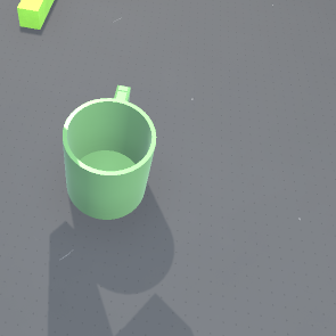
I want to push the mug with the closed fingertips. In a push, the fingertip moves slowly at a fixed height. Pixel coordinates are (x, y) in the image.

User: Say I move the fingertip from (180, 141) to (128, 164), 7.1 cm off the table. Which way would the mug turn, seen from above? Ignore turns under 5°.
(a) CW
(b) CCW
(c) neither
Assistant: a
